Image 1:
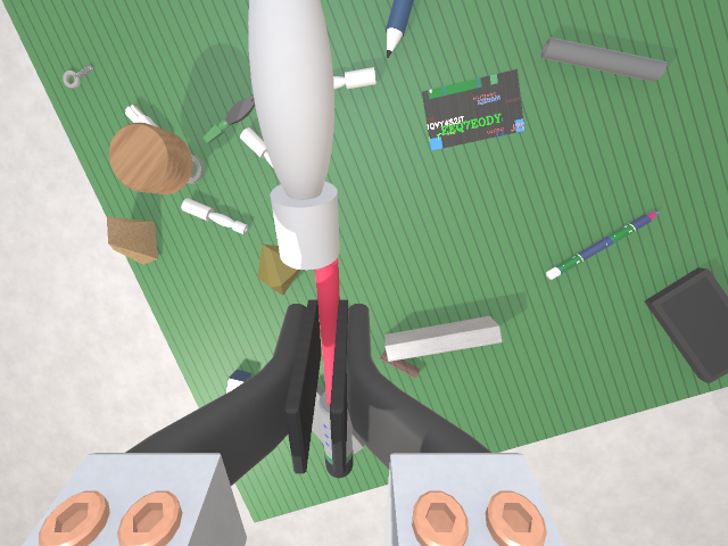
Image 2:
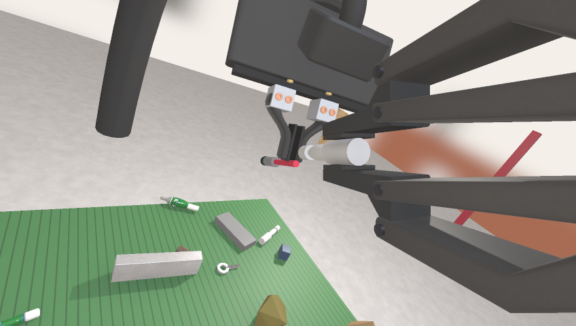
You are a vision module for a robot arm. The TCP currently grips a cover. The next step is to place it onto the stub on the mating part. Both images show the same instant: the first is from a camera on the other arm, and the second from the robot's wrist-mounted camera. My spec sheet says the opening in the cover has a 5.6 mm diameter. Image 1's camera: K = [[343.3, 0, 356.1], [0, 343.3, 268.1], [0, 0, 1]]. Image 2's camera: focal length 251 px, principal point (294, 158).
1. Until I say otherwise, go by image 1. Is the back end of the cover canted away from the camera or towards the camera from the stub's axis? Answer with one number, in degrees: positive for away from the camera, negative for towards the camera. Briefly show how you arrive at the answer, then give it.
If it were straight, the cover would be seen about 56° from end-on
It's seen about 56° from end-on
Its back end leans 56 - 56 = 0°
Answer: 0
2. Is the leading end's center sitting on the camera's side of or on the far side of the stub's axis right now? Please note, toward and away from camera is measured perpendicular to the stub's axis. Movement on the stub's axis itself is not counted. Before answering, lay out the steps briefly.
Image 1: leading end at (310, 253), stub at (326, 260)
Image 2: leading end at (304, 152), stub at (296, 163)
Let g be the gap along the axis, d the offset away from image 1's camera, and s the offset to the right in image 1
s ≈ -3.0 mm
In image 1 it looks 1.4 mm out along the axis: 0.82 g + 0.58 d + 0.01 s = 1.4
In image 2 it looks -8.9 mm across the axis (down is positive): 1.0 d + 0.04 s = -8.9
Solving: g = 8.0 mm, d = -8.8 mm
Answer: camera's side
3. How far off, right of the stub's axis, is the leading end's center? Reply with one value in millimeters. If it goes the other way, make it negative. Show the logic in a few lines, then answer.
Leading end at (310, 253), stub at (326, 260)
Gap along the axis ≈ 8.0 mm
Pushed straight on, it lands at (313, 287)
Its miss has a component of 14.8 px left
Scale that way ≈ 4.93 px/mm
Offset = 14.8 / 4.93 = 3.0 mm
Answer: -3.0
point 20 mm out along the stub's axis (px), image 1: (320, 169)
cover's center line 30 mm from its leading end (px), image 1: (290, 57)
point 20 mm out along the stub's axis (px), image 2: (306, 164)
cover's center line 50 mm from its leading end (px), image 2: (340, 152)
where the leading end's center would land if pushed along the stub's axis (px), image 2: (300, 152)
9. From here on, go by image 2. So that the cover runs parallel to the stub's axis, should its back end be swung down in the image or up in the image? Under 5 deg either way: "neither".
neither
